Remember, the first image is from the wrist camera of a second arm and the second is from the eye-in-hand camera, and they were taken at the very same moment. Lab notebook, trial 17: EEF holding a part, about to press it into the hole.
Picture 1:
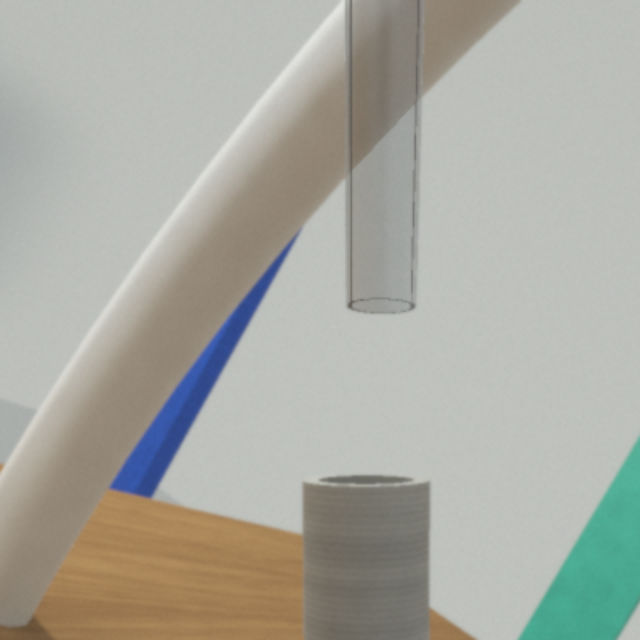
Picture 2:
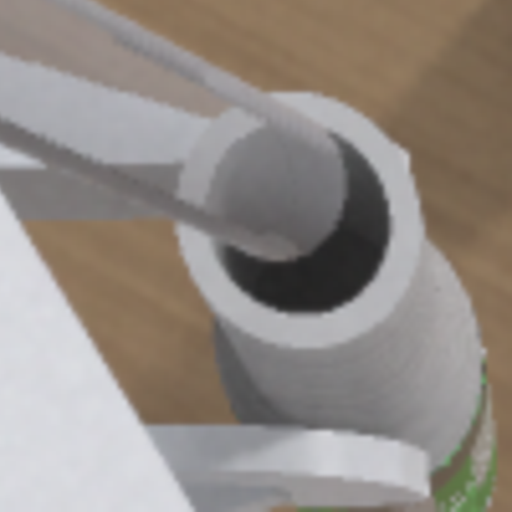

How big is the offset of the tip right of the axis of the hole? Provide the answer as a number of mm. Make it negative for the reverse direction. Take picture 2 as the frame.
0.1
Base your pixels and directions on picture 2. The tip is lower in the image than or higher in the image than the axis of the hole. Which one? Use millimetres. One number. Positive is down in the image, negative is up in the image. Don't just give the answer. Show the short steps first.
Tip at [276, 183], hole at [297, 216]
Gap along the axis ≈ 16.7 mm
Pushed straight in, it lands at [302, 247]
Its miss has a component of 30.6 px down in the image
Scale that way ≈ 20.93 px/mm
Offset = 30.6 / 20.93 = 1.5 mm
=> 1.5
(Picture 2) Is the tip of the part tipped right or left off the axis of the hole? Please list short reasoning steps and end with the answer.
Tip at [276, 183]
20 mm back along its center line: [96, 95]
If it were straight, that would be at [239, 87]
The difference has a component of 145.1 px left
At about 24.21 px/mm, that's 145.1 / 24.21 = 6.0 mm
Its back end leans asin(6.0 / 20) = 17° that way, so its tip points right
=> right
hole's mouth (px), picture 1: [366, 479]
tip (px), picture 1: [381, 305]
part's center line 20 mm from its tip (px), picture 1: [383, 78]
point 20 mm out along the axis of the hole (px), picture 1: [365, 270]
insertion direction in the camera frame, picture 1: [0.00, 1.00, 0.10]
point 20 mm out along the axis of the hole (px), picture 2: [266, 135]
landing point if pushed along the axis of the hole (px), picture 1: [381, 479]
